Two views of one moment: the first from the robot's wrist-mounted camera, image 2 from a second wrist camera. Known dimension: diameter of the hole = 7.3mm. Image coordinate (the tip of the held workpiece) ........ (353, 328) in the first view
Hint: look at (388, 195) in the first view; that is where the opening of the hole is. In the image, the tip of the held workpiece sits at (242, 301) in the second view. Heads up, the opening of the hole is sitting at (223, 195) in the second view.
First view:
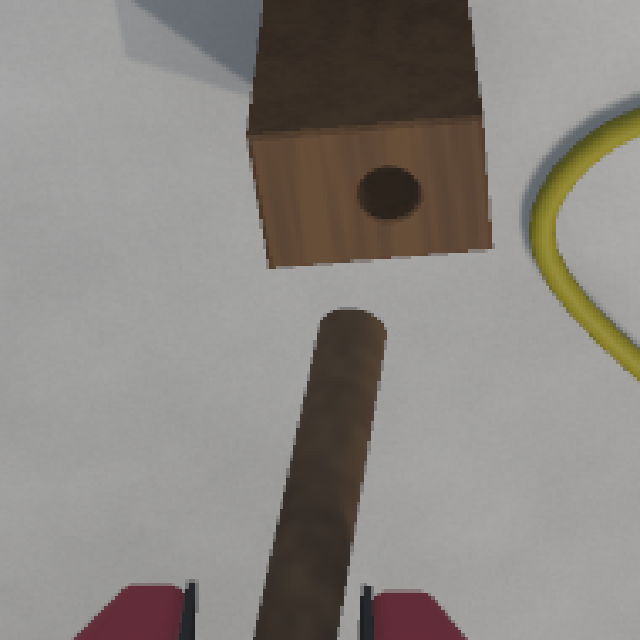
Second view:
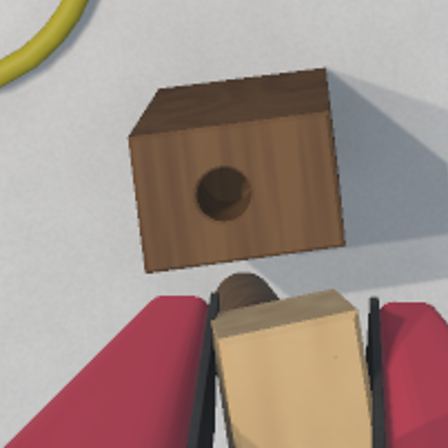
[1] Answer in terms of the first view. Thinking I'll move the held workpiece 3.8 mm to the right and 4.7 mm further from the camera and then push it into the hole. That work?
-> No. Swing the held workpiece's tail end 8° to the right and 10° nearer to the camera, pivoting on its tip. Then make that move, and guide it straight in.

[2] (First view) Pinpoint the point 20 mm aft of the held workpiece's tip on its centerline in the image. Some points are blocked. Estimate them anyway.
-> (322, 495)

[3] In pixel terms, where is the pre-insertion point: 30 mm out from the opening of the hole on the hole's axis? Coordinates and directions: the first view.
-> (392, 357)

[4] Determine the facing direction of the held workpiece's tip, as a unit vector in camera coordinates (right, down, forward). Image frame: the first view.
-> [0.10, -0.66, 0.75]

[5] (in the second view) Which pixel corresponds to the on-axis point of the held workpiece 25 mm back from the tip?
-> (264, 338)

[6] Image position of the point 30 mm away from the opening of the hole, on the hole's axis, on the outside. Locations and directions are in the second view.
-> (208, 259)

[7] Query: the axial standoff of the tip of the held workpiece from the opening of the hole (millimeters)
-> 31.2

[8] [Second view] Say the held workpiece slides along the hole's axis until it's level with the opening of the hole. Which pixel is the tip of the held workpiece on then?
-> (253, 228)

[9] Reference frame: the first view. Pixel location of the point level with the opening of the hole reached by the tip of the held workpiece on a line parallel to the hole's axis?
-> (355, 161)

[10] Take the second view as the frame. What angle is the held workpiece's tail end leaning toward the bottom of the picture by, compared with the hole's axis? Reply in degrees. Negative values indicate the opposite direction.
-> -10

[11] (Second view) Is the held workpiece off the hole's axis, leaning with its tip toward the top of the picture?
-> No
